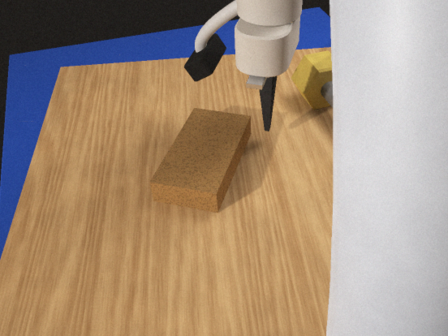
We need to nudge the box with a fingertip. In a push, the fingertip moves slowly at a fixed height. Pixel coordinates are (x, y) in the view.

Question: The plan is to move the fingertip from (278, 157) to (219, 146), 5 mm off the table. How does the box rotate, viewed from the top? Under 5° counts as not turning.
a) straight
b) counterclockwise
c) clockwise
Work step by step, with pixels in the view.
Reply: In the view, it goes mostly left.
The center of mass is at (205, 155). Projected to the push's height, it's at (205, 162).
The push's line passes above the center of mass.
Pushing left, above the center of mass, turns it counterclockwise.
Answer: b
